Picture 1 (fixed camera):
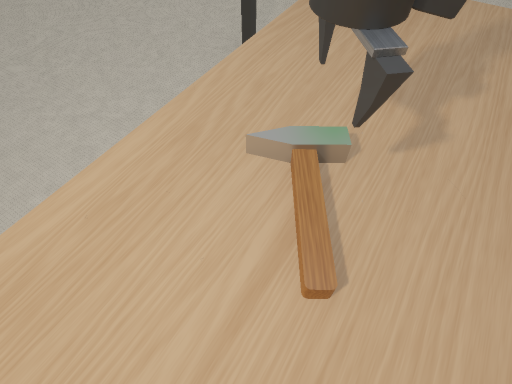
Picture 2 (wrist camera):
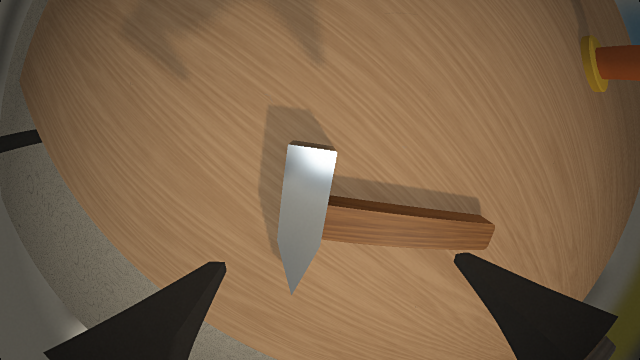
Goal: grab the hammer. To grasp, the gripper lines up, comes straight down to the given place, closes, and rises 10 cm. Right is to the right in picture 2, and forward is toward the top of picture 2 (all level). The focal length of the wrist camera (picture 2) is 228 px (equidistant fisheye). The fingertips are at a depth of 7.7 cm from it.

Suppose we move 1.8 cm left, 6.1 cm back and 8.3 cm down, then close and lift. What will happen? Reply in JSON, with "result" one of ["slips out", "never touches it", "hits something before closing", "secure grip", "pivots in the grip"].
{"result": "pivots in the grip"}

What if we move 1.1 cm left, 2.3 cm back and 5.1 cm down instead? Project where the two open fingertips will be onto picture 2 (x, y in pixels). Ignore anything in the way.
(244, 247) and (390, 245)

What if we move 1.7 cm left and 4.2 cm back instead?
(213, 328) and (398, 330)

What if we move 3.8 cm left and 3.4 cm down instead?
(185, 222) and (351, 226)

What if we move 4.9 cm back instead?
(248, 340) and (426, 332)

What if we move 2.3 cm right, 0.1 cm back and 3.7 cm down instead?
(295, 227) and (454, 220)

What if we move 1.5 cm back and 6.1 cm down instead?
(263, 229) and (402, 226)

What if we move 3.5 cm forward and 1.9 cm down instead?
(229, 164) and (446, 163)

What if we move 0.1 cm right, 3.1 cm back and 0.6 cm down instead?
(245, 309) and (432, 301)
